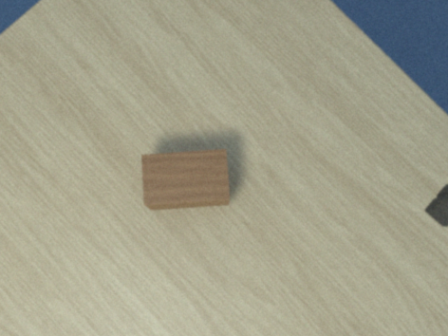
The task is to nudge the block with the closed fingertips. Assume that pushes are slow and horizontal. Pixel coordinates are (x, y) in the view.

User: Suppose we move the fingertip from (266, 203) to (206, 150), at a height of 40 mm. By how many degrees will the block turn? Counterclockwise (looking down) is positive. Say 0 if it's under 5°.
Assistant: 32
